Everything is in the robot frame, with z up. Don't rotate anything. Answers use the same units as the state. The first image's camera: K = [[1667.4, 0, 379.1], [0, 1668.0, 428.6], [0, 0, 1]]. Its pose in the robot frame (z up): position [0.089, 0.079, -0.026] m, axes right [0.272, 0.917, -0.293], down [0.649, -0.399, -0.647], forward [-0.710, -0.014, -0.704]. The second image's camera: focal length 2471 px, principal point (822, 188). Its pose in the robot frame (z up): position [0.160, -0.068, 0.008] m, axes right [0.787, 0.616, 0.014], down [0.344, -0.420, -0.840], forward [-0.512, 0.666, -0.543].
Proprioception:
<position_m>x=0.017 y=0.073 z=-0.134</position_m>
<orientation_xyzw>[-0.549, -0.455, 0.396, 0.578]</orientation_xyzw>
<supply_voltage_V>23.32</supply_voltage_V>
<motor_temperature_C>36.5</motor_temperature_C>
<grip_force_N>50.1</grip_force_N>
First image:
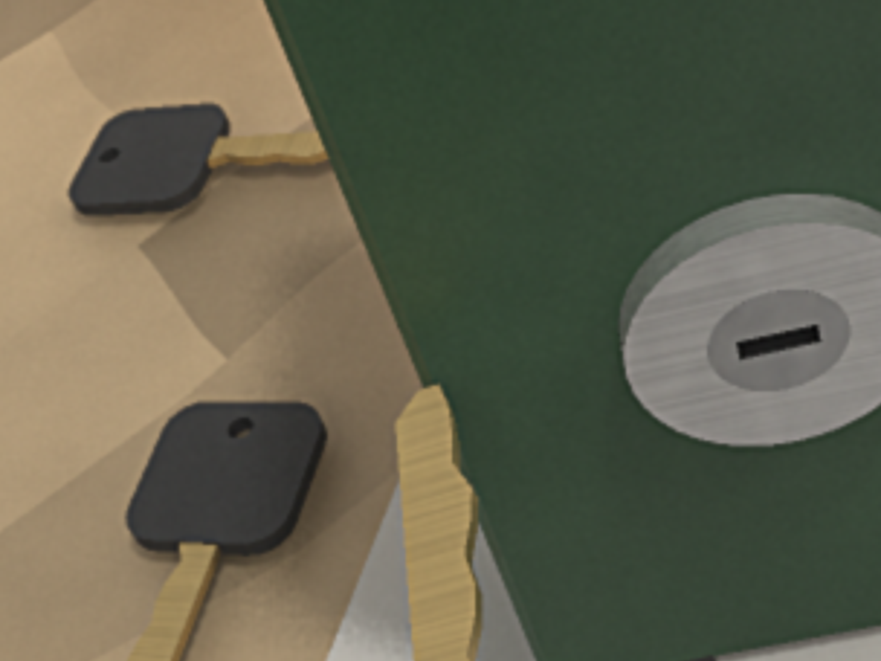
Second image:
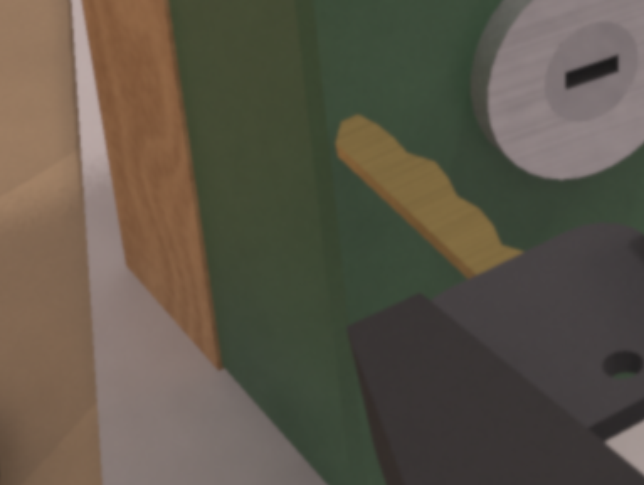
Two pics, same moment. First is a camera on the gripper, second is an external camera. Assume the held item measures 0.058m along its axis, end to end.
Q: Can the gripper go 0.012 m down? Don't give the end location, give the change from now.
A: x=0.000 y=0.000 z=-0.012
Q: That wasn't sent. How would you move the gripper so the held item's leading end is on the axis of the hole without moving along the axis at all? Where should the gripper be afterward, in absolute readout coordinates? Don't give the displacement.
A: x=0.025 y=0.103 z=-0.138
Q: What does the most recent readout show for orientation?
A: [-0.549, -0.455, 0.396, 0.578]
